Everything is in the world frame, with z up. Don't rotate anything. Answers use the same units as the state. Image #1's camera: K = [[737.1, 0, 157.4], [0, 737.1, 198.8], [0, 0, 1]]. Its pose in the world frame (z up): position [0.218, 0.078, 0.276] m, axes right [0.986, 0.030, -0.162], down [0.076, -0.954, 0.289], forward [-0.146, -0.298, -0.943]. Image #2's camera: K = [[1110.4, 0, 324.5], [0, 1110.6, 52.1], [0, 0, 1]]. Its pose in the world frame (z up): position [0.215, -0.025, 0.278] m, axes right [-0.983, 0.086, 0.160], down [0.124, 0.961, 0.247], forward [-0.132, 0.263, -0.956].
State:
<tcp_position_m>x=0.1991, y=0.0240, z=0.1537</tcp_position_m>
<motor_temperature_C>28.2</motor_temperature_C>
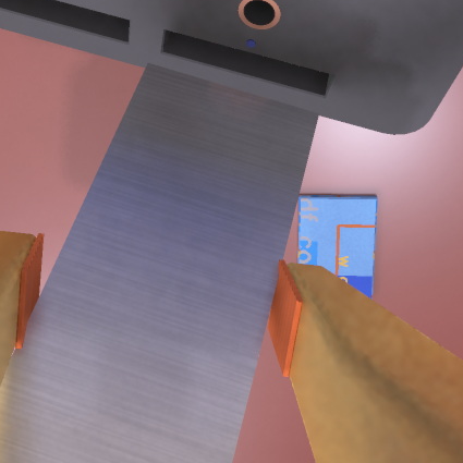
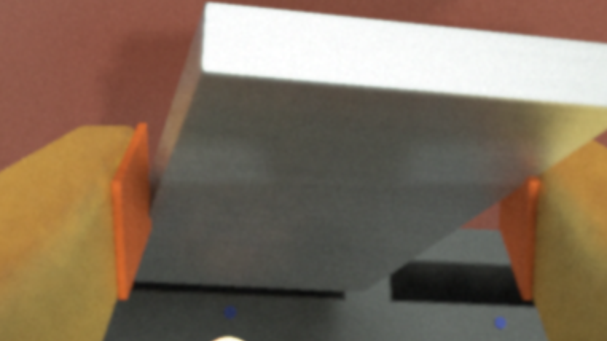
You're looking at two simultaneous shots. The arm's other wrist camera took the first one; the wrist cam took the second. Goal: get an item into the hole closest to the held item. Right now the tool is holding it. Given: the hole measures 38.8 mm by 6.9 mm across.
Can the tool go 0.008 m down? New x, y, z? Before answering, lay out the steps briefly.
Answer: Now at x=0.1991, y=0.0240, z=0.1537
Move by x=0.0000, y=0.0000, z=-0.0080
x: 0.1991 + 0.0000 = 0.1991
y: 0.0240 + 0.0000 = 0.0240
z: 0.1537 - 0.0080 = 0.1457
Answer: x=0.1991, y=0.0240, z=0.1457
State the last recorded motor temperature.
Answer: 28.2 C
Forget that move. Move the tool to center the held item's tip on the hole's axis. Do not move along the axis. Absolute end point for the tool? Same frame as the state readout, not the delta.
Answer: x=0.1998, y=0.0225, z=0.1527
